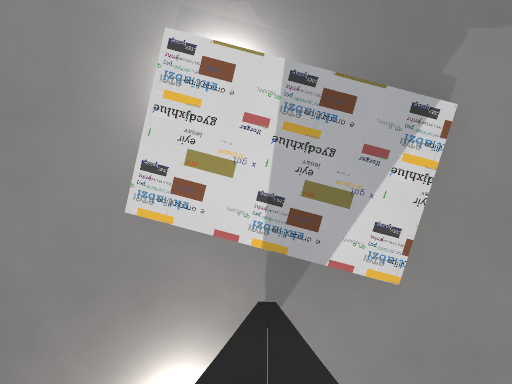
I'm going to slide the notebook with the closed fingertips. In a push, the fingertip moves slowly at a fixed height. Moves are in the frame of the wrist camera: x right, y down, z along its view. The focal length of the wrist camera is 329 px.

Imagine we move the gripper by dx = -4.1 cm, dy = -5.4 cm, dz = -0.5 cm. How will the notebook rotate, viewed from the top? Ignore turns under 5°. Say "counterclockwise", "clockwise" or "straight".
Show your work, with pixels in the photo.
The push goes from [267, 315] to [178, 200].
In the photo, it goes mostly up.
The center of mass is at [284, 159].
The push's line passes left of the center of mass.
Pushing up, left of the center of mass, turns it clockwise.
Answer: clockwise
